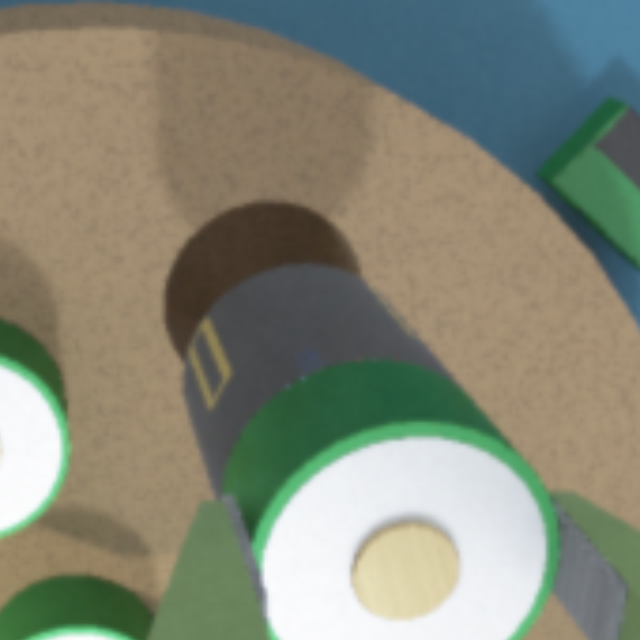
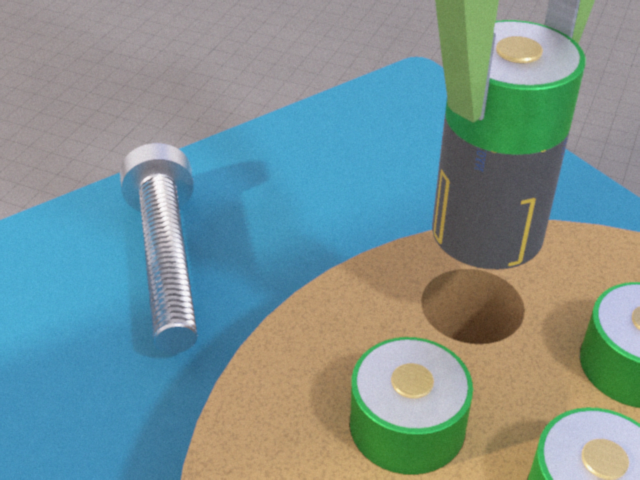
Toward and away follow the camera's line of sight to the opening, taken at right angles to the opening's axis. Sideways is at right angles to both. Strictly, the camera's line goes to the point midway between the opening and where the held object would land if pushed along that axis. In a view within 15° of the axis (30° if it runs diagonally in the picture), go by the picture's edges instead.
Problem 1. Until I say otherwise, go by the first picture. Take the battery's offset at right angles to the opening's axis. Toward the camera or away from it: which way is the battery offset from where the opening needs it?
Away
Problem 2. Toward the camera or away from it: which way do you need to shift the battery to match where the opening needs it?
Toward
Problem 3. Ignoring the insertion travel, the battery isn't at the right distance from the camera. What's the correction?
Bring it closer to the camera.
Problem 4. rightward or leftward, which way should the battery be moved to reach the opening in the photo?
rightward
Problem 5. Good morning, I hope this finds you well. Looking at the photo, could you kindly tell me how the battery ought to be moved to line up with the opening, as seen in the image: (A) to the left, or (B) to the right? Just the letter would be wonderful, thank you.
B
